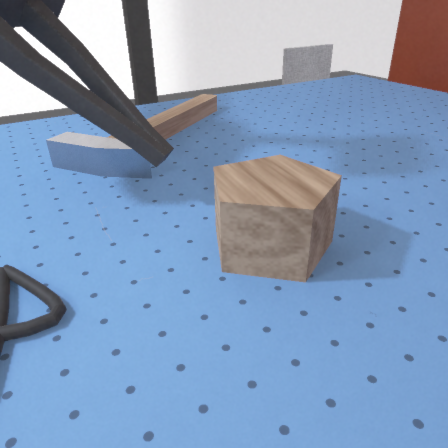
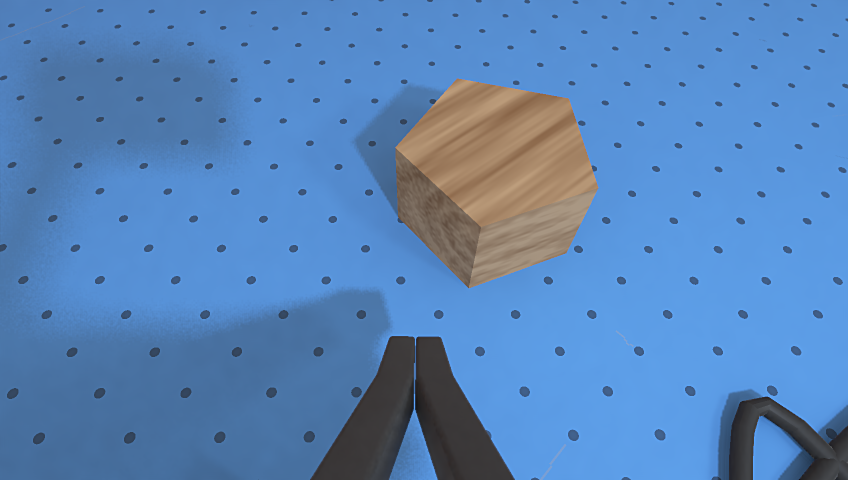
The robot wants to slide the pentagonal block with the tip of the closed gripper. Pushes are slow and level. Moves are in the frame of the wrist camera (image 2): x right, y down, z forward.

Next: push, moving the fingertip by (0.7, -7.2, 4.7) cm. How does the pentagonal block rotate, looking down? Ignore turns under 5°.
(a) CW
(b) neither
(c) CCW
a

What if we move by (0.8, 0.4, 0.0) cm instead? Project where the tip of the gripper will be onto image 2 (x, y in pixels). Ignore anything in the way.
(446, 371)
